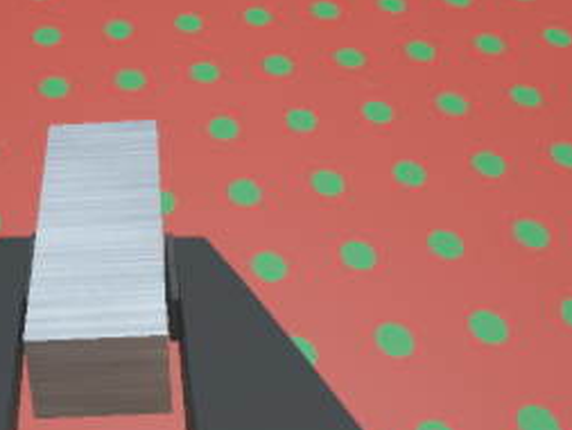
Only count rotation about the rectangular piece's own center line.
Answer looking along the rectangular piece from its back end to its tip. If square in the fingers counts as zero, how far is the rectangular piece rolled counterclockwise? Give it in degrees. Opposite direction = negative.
5
